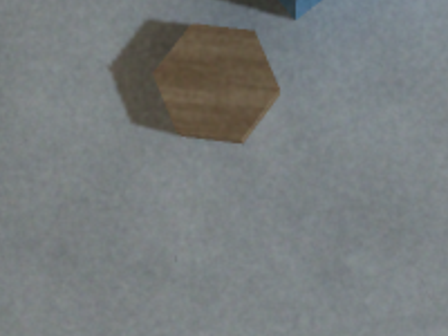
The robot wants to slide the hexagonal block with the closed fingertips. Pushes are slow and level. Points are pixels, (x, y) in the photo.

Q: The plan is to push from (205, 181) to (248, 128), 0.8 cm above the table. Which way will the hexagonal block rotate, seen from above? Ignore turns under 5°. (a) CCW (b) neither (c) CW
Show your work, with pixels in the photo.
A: In the photo, it goes mostly up.
The center of mass is at (217, 84).
The push's line passes right of the center of mass.
Pushing up, right of the center of mass, turns it counterclockwise.
Answer: a
